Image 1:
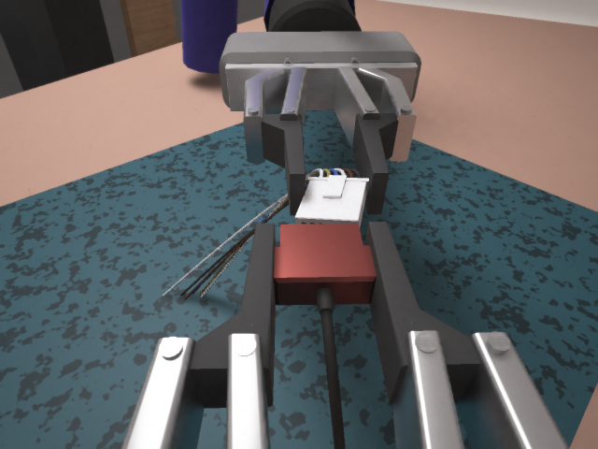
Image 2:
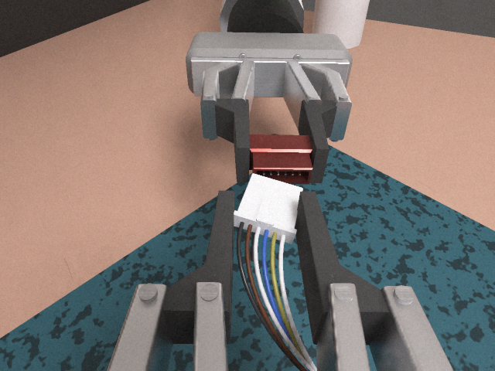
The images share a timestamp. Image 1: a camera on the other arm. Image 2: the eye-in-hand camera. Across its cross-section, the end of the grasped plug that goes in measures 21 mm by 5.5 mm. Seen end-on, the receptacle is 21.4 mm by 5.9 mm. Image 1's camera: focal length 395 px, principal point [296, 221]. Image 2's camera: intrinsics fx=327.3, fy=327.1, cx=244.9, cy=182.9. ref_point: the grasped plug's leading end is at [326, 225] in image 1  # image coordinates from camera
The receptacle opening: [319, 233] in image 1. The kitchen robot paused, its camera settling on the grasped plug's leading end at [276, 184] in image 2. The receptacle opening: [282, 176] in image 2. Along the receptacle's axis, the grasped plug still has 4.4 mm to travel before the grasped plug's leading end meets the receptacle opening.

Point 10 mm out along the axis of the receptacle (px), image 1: [317, 212]
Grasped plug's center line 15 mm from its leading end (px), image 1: [334, 198]
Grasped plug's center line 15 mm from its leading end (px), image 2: [268, 211]
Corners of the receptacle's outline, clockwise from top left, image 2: [256, 170], [309, 171], [307, 182], [255, 182]
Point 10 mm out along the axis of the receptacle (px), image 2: [284, 193]
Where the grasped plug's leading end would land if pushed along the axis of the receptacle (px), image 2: [275, 178]
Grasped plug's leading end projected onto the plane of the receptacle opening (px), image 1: [327, 234]
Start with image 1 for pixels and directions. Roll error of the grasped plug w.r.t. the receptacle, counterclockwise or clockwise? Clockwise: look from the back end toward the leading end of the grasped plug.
Clockwise
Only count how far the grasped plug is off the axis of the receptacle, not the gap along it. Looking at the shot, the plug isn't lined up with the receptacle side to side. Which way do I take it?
Left
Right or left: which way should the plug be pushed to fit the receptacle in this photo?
It should be pushed to the left.
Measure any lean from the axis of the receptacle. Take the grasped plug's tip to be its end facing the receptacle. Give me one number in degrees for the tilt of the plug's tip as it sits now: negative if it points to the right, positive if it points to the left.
+15°
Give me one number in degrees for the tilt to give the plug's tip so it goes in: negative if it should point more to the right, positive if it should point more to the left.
-15°
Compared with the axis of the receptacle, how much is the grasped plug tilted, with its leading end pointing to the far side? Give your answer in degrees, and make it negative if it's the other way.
-3
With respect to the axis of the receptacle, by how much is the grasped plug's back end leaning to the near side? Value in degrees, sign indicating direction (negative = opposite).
-3
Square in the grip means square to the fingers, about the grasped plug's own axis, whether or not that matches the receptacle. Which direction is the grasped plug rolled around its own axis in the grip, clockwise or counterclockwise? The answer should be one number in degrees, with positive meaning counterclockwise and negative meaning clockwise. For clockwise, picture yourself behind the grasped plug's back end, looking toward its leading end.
-8
